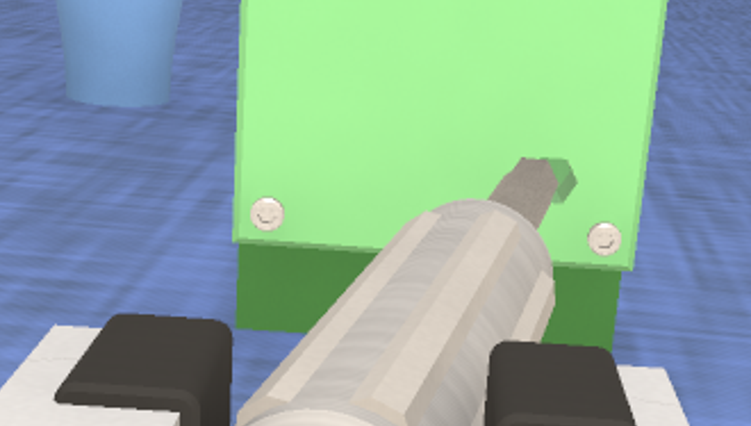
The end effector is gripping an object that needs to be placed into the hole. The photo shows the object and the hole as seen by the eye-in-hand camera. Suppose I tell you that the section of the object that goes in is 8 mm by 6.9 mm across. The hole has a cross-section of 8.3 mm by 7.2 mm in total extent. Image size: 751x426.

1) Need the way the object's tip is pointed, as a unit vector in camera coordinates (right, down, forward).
[0.18, -0.31, 0.93]
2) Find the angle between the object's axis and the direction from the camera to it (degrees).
14°
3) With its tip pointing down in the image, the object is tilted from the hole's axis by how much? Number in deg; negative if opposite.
0
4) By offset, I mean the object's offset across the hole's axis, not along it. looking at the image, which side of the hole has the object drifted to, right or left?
left
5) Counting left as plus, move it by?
-4 mm
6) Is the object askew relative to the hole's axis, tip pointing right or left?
right
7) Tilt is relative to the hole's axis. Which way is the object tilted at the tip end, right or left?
Right
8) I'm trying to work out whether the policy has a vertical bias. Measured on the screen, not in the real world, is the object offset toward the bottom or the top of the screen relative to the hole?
Top
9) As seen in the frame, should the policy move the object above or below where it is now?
Below
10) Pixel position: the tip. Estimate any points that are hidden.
(533, 180)
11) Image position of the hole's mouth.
(551, 180)
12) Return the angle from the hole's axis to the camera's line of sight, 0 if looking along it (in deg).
14°
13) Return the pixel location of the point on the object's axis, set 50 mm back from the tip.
(479, 269)
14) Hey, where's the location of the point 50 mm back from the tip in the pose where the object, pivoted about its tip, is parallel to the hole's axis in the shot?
(568, 273)
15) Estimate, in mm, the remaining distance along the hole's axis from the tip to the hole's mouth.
Hard to tell from nearly end-on: about 3 to 27 mm. A look from the side would help.
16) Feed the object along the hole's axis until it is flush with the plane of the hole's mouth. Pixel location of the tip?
(528, 169)
